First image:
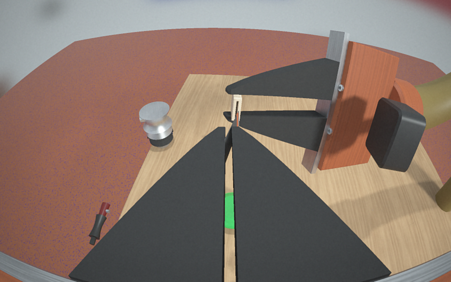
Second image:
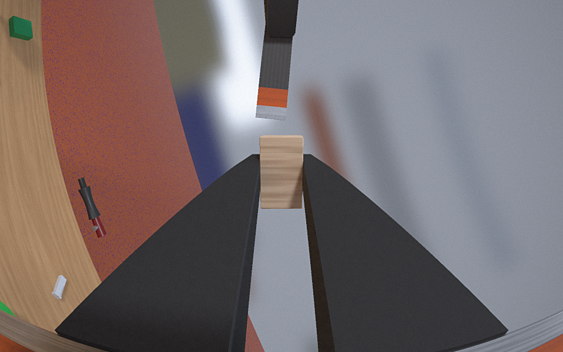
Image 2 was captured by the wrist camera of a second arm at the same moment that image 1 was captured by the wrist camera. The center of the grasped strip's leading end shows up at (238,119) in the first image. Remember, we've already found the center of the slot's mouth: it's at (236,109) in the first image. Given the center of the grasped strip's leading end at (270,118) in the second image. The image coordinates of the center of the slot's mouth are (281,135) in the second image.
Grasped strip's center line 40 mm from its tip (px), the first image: (227,146)
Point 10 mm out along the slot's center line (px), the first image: (237,116)
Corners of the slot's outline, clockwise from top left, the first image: (236,101), (238,101), (236,118), (234,118)
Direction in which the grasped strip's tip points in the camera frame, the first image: [0.17, -0.36, 0.92]
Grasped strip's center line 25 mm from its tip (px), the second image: (277,46)
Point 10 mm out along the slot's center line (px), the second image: (281,104)
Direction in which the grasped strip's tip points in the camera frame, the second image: [-0.08, 1.00, 0.04]
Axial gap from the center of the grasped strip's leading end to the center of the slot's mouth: 5.5 mm
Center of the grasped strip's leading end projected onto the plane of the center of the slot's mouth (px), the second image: (270,136)
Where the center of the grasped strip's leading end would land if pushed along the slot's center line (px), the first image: (238,115)
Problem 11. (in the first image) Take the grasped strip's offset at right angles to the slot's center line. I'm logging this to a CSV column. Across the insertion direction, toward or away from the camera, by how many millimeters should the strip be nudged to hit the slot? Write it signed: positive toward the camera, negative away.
3.7
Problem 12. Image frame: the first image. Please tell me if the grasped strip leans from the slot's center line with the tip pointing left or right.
Right
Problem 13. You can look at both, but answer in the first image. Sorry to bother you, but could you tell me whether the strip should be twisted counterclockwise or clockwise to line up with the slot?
Clockwise
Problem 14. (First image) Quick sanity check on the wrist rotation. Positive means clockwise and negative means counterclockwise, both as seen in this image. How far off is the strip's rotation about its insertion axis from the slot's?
-6°
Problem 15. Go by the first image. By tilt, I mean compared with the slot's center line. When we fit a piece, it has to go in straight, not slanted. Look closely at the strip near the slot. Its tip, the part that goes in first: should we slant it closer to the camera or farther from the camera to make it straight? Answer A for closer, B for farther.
A
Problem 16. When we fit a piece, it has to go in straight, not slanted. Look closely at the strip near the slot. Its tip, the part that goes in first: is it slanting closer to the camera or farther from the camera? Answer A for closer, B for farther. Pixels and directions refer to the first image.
B
